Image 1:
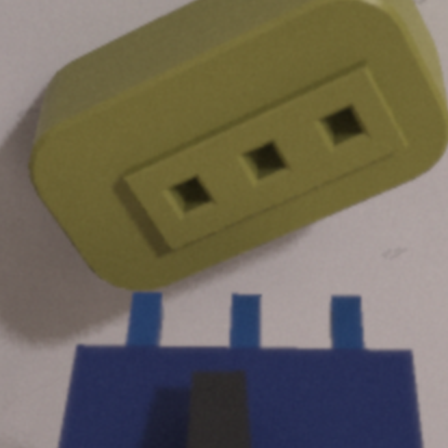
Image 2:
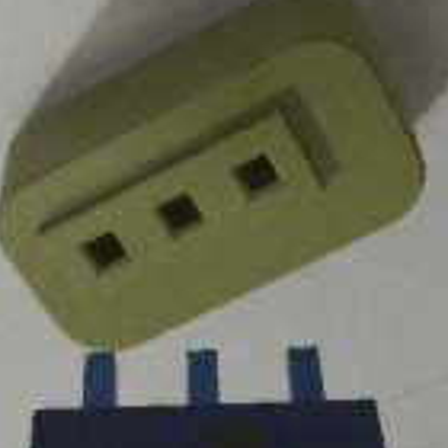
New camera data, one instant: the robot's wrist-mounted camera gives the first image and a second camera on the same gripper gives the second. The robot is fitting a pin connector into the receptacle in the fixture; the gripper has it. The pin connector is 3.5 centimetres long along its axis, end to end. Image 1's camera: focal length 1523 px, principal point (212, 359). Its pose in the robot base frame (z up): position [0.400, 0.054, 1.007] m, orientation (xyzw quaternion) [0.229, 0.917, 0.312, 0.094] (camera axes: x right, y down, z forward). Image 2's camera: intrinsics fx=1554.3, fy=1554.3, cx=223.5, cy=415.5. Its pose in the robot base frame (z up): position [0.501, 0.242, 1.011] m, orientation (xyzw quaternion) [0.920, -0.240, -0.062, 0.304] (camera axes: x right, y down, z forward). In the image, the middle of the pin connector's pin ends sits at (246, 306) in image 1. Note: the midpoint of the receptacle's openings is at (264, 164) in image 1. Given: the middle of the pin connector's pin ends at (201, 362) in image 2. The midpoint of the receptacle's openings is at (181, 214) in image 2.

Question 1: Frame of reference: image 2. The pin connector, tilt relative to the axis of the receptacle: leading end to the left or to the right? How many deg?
0°

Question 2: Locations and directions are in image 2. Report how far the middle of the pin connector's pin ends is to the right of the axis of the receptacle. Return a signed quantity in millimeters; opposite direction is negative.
2.1

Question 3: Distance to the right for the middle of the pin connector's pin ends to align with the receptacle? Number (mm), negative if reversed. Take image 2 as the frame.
-2.1

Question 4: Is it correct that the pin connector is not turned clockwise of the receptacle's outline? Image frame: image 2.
No

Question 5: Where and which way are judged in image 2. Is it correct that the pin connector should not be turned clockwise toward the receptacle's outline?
Yes

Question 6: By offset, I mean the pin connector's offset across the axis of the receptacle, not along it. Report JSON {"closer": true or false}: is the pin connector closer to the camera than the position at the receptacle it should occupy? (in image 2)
{"closer": false}

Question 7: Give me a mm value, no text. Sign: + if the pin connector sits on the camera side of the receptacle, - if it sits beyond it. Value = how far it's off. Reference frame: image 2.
-0.8
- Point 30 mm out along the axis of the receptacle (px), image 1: (263, 288)
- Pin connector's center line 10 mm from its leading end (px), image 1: (244, 355)
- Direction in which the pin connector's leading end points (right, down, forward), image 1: [0.04, -0.60, 0.80]
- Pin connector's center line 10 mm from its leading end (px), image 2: (204, 412)
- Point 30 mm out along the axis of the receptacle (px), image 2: (183, 334)
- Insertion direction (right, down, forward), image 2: [-0.03, -0.59, 0.81]
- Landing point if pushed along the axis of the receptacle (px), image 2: (196, 219)
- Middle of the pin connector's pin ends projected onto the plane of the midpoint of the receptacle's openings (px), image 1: (249, 159)

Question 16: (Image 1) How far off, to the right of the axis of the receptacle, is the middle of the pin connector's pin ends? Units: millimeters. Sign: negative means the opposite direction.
-2.1

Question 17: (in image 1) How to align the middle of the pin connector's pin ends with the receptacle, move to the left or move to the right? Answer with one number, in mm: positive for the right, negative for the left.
2.1
